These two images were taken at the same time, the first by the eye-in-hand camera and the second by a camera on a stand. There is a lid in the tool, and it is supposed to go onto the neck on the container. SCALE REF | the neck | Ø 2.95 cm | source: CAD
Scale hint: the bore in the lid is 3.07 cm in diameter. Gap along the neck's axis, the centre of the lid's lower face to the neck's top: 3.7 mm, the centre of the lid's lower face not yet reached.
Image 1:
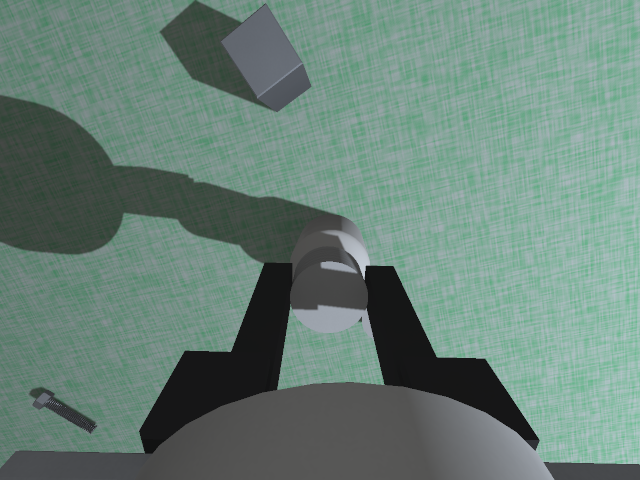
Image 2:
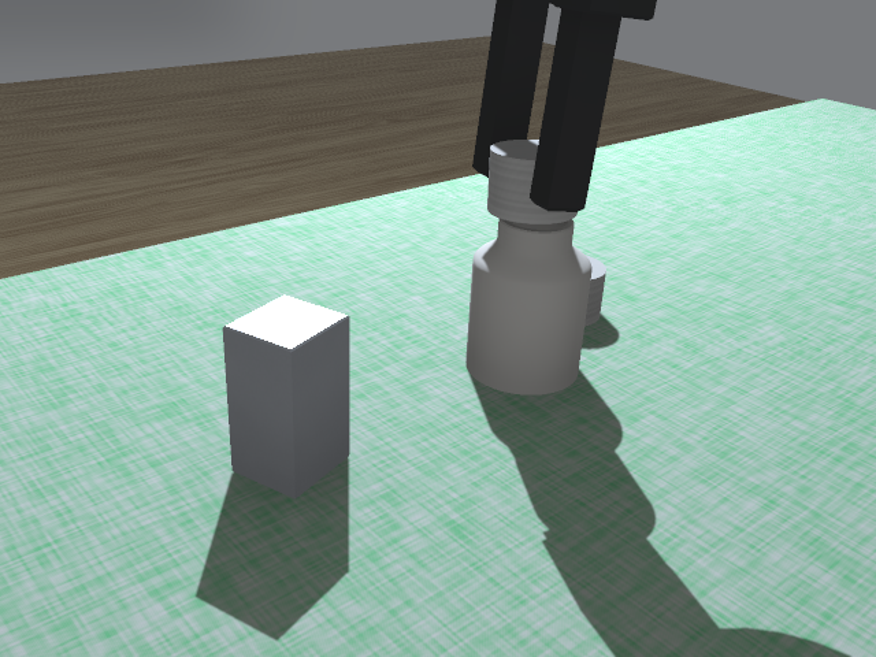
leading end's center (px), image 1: (327, 278)
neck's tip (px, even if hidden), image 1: (328, 280)
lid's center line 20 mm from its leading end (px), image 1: (328, 294)
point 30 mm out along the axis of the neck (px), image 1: (327, 306)
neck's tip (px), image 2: (536, 218)
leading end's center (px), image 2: (531, 211)
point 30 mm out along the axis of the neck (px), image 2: (544, 143)
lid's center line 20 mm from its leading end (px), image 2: (535, 159)
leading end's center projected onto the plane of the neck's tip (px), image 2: (531, 220)
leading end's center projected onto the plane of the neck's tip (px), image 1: (327, 275)

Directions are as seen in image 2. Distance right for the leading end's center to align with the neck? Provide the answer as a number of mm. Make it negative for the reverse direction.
2

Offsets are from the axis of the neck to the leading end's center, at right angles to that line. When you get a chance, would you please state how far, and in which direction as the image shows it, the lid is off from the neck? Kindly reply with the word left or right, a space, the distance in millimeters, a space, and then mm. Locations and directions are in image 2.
left 2 mm

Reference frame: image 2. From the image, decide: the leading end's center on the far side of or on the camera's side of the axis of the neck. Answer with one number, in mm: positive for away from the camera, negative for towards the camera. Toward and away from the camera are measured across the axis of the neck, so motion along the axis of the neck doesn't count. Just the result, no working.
-2

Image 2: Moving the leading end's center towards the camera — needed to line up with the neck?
no

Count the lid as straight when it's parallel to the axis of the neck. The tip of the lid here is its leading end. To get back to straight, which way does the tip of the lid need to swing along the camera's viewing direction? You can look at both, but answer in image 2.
Away from the camera

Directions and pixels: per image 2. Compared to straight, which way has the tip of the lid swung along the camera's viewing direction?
Toward the camera

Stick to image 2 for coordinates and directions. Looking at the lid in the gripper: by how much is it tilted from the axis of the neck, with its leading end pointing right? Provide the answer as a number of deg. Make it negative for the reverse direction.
1
